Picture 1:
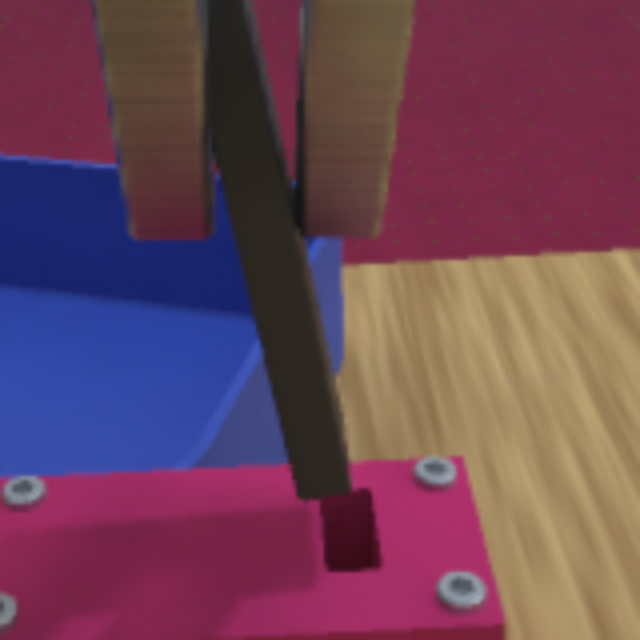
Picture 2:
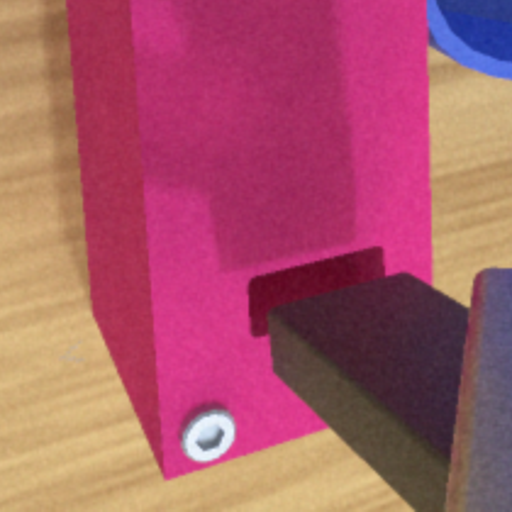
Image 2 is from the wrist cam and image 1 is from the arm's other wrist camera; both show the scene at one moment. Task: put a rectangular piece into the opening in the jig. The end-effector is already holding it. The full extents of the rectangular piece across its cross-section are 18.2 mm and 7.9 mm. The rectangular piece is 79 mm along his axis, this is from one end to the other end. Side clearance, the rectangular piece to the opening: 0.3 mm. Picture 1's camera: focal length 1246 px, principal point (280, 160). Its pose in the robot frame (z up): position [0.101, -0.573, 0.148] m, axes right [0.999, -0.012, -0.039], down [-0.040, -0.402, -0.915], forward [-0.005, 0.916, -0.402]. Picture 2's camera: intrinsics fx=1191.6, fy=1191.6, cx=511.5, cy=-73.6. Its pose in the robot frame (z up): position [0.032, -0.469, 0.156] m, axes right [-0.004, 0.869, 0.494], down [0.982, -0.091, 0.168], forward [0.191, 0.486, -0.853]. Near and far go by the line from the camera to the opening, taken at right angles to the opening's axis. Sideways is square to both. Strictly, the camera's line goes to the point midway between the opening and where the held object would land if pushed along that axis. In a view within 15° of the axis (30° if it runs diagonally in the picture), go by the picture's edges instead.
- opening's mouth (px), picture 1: (349, 528)
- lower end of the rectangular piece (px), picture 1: (323, 464)
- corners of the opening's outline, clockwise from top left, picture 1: (318, 490), (371, 488), (383, 570), (325, 572)
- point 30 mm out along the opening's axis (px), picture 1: (346, 364)
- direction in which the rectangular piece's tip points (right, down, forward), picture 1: [0.20, 0.90, 0.38]
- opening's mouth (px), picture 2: (318, 290)
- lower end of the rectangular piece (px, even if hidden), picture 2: (339, 318)
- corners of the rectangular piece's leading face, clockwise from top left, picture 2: (271, 311), (399, 276), (404, 325), (276, 363)
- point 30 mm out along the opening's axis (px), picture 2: (416, 407)
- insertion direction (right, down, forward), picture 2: [-0.49, -0.17, 0.85]
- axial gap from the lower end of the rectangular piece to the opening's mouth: 14.5 mm
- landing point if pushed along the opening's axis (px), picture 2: (298, 268)
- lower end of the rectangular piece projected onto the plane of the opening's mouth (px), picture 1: (325, 541)
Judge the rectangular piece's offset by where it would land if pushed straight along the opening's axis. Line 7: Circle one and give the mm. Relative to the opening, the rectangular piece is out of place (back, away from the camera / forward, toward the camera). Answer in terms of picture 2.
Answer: Forward, toward the camera, 4.7 mm
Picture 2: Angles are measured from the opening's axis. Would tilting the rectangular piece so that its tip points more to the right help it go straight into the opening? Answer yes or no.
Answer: yes
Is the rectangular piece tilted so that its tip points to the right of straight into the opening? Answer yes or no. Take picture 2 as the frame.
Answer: no
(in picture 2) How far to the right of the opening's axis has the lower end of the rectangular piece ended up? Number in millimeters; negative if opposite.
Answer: -0.2
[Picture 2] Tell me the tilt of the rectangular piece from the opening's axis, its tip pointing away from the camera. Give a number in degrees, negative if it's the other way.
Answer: 7
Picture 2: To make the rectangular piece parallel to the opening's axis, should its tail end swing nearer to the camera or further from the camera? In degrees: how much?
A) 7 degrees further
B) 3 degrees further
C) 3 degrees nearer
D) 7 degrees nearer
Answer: A
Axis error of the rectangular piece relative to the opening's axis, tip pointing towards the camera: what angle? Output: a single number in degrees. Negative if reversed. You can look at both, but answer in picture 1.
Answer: 1
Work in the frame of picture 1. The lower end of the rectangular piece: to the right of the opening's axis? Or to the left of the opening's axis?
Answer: left
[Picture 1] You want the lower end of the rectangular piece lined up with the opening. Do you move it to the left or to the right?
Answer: right
